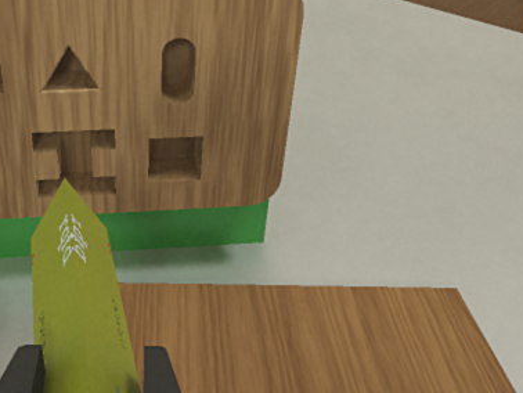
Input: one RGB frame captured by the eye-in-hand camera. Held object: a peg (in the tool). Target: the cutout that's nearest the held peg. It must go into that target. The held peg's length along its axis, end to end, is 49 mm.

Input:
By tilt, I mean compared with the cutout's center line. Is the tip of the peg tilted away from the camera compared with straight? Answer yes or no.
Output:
yes
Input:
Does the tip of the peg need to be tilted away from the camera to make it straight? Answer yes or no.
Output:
no
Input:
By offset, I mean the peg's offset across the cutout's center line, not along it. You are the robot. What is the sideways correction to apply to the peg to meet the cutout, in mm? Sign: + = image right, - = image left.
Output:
-1.0 mm
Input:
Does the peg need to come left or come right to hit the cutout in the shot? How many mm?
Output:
Left, 1.0 mm
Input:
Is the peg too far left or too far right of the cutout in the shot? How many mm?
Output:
Right, 1.0 mm
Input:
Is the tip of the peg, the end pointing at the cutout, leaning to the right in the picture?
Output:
No
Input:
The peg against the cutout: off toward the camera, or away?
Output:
toward the camera
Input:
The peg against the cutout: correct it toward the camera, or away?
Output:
away
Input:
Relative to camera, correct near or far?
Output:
Far
